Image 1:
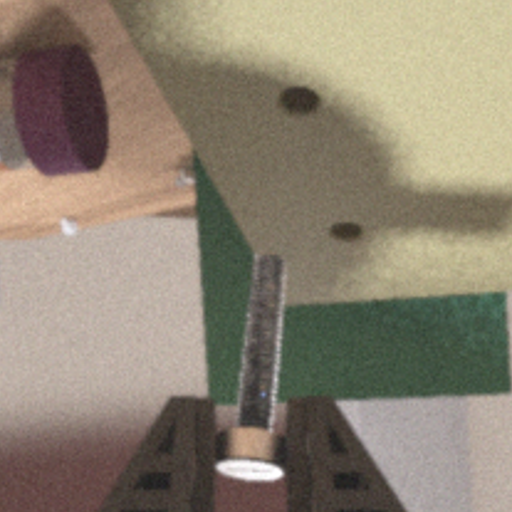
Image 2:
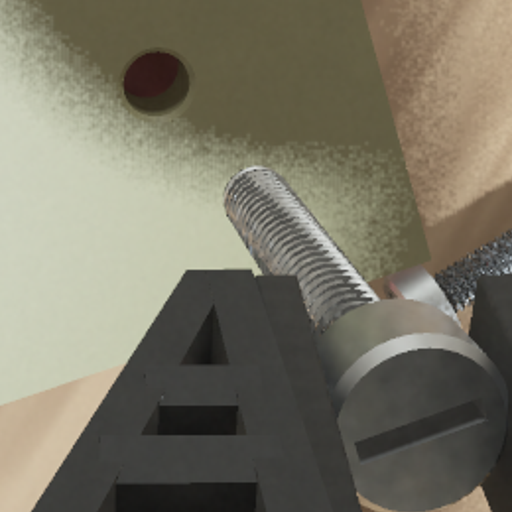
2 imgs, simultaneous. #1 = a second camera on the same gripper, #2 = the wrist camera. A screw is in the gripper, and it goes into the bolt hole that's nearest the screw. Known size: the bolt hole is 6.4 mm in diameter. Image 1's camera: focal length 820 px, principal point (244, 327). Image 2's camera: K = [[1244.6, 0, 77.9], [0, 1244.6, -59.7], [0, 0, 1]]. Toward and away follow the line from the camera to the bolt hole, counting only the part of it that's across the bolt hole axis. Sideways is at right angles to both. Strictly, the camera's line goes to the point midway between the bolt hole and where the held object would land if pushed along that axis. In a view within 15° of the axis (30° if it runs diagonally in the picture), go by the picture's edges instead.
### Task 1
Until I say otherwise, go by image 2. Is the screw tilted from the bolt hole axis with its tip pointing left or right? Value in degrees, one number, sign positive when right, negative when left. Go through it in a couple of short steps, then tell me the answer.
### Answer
Tip at (255, 196)
30 mm back along its center line: (412, 418)
If it were straight, that would be at (397, 422)
The difference has a component of 14.1 px right
At about 20.56 px/mm, that's 14.1 / 20.56 = 0.7 mm
Its back end leans asin(0.7 / 30) = 1° that way, so its tip points left
=> -1

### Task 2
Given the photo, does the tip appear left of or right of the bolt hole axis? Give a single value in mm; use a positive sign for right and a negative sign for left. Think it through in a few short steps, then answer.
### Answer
Tip at (255, 196), bolt hole at (157, 85)
Gap along the axis ≈ 29.3 mm
Pushed straight in, it lands at (184, 84)
Its miss has a component of 23.4 px right
Scale that way ≈ 10.49 px/mm
Offset = 23.4 / 10.49 = 2.2 mm
=> 2.2
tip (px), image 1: (270, 260)
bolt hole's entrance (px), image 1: (299, 102)
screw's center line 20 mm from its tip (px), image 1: (257, 389)
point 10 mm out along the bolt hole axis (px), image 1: (295, 153)
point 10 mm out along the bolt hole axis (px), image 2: (175, 117)
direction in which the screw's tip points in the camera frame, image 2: [-0.12, -0.16, 0.98]
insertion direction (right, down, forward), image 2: [-0.09, -0.16, 0.98]
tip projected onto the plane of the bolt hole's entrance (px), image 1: (283, 101)
